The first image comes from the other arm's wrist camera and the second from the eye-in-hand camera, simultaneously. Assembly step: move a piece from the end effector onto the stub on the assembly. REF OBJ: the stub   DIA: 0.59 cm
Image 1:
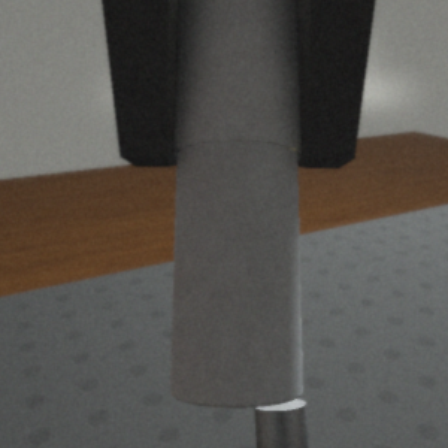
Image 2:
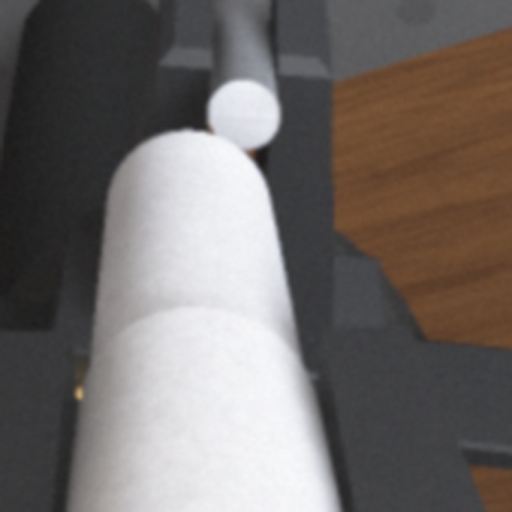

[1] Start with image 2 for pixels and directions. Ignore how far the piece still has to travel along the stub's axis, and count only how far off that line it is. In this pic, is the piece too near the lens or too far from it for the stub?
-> Too far
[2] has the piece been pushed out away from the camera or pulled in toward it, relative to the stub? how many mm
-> pushed out away from the camera, 7 mm
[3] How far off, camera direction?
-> 7 mm too far from the camera.
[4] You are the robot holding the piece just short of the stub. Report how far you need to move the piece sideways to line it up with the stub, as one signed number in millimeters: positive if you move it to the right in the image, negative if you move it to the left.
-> +4 mm
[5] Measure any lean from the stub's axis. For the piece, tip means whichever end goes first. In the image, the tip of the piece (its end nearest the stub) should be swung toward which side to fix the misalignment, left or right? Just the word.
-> right
